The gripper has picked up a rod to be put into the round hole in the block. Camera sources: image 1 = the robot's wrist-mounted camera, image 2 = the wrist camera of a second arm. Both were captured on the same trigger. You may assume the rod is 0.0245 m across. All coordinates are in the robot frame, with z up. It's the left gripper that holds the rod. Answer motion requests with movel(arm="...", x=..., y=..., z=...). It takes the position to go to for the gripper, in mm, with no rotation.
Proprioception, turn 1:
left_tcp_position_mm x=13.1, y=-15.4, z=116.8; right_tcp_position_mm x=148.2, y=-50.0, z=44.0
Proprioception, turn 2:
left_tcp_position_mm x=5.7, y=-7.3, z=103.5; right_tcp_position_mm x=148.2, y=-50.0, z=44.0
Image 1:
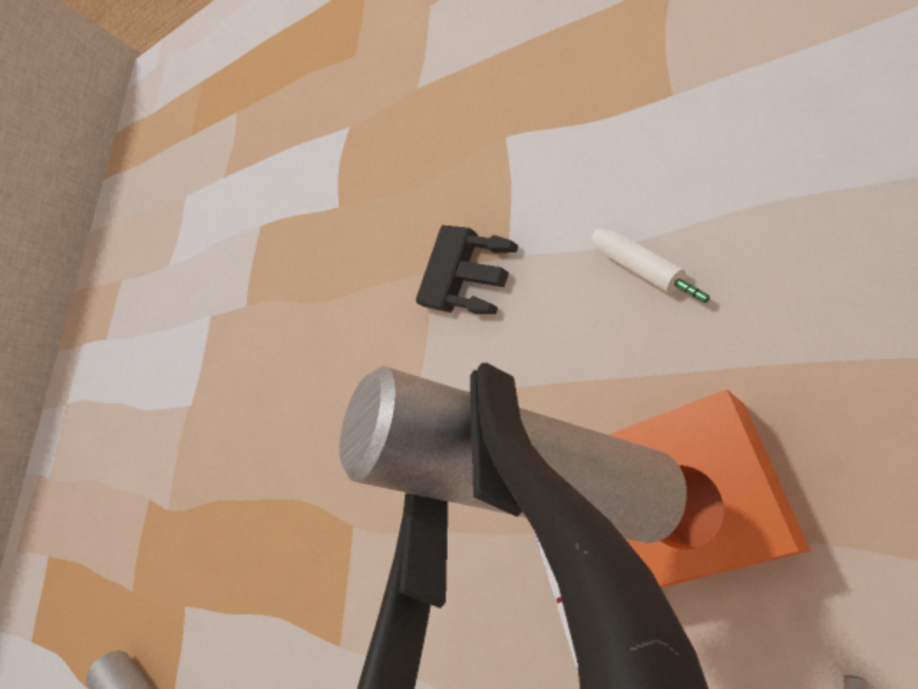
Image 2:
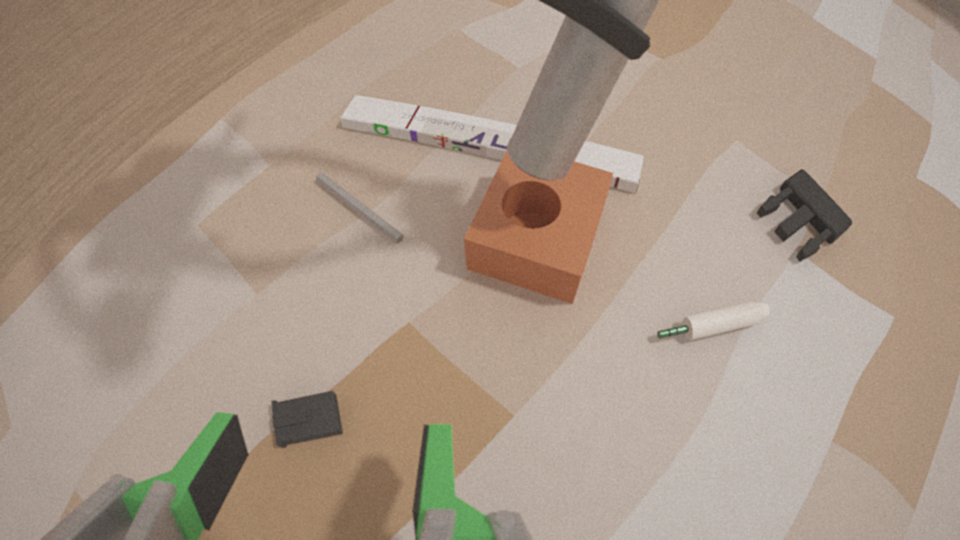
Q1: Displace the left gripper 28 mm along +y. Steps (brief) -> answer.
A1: Now at x=5.7, y=-7.3, z=103.5
Move by x=0.0, y=28.0, z=0.0
x: 5.7 + 0.0 = 5.7
y: -7.3 + 28.0 = 20.7
z: 103.5 + 0.0 = 103.5
Answer: movel(arm="left", x=5.7, y=20.7, z=103.5)
